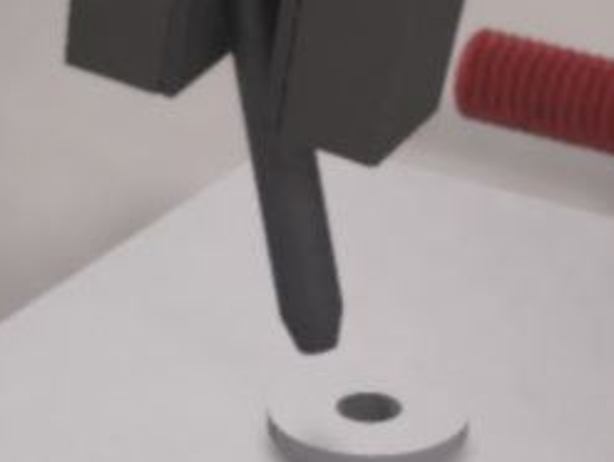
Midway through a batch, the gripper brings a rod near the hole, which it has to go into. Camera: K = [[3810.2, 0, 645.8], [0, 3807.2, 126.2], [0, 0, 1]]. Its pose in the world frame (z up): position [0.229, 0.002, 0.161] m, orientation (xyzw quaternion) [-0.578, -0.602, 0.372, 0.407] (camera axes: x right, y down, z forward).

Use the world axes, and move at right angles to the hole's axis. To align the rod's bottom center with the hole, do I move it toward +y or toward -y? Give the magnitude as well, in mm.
4.3 mm +y
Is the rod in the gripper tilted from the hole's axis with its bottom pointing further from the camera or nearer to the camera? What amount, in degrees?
5° nearer
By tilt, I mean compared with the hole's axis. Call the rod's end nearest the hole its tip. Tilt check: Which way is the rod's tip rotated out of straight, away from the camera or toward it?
The tip is rotated 5° toward the camera.
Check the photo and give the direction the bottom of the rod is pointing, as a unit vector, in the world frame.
[0.07, 0.20, -0.98]
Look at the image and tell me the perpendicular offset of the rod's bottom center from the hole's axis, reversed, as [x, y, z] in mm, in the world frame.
[0.5, 4.3, 0.0]
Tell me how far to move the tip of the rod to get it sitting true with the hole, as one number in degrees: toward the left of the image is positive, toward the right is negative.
11°
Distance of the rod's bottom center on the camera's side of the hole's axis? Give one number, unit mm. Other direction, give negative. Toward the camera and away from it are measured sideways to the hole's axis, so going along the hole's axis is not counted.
-0.8
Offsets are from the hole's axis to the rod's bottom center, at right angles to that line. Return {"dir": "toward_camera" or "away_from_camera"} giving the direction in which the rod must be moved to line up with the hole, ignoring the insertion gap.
{"dir": "toward_camera"}
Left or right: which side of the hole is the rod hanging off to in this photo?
left
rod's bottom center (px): [318, 346]
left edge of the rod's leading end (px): [297, 349]
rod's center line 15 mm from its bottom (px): [286, 172]
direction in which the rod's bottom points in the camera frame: [0.14, 0.94, 0.32]
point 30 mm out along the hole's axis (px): [381, 63]
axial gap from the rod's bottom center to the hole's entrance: 4.9 mm
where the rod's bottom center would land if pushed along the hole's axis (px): [316, 401]
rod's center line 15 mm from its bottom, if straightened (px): [323, 175]
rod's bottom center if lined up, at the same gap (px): [370, 352]
